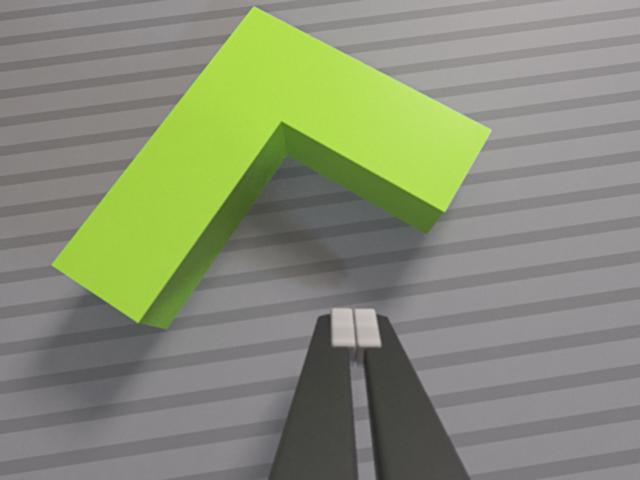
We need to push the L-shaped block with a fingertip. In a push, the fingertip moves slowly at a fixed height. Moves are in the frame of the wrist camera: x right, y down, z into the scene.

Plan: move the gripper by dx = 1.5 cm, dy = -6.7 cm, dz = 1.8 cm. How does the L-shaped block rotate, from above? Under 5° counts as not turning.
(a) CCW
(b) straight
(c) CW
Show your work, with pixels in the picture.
The push goes from (352, 319) to (397, 90).
In the picture, it goes mostly up.
The center of mass is at (271, 157).
The push's line passes right of the center of mass.
Pushing up, right of the center of mass, turns it counterclockwise.
Answer: a
